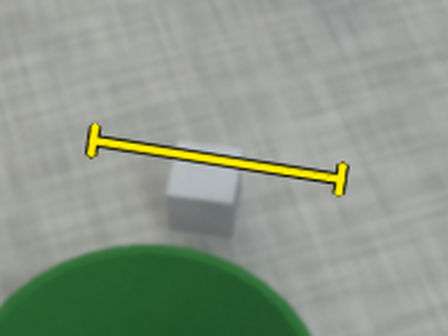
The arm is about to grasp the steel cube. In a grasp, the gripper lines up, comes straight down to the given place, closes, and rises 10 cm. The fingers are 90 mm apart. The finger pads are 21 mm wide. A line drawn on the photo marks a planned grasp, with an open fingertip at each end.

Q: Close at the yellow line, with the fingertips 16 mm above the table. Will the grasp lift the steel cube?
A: Yes
